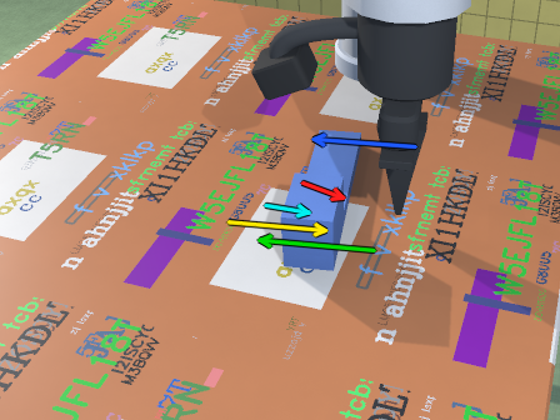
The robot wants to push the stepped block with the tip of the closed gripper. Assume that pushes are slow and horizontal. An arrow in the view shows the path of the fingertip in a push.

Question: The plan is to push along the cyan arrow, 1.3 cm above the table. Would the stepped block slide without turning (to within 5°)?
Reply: No.
